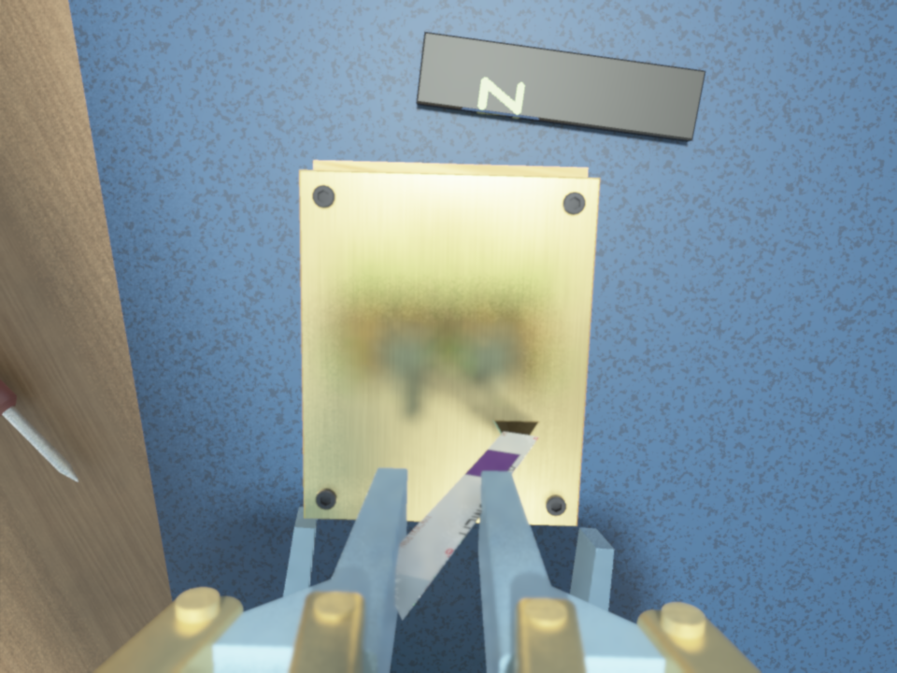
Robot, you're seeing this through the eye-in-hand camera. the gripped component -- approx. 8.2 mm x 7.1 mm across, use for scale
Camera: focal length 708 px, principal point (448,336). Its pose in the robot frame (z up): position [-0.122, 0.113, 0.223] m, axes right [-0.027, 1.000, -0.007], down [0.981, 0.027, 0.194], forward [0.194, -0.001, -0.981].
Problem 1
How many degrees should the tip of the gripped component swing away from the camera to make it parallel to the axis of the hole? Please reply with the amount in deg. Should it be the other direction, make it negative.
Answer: -6
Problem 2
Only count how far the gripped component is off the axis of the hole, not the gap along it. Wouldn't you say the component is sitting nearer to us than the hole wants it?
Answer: No
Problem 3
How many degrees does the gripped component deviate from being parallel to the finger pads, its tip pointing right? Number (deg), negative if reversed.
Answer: 20
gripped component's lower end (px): (520,444)
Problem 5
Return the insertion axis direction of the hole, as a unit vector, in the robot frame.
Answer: [0.00, 0.00, -1.00]
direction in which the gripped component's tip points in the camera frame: [0.35, -0.18, 0.92]
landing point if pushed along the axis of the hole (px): (518,438)
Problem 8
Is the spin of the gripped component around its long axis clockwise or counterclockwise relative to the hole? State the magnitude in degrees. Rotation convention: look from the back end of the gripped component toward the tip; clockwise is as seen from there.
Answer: 0 degrees
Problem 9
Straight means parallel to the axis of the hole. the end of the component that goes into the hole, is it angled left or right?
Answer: right
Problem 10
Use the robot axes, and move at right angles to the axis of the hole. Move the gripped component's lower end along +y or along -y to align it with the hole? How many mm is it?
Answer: 0.7 mm -y
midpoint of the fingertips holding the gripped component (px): (443,510)
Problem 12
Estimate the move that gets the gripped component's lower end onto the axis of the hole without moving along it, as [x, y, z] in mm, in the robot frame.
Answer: [-0.9, -0.7, 0.0]
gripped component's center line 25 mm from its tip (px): (487,485)
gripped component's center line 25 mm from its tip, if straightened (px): (533,489)
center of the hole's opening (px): (516,434)
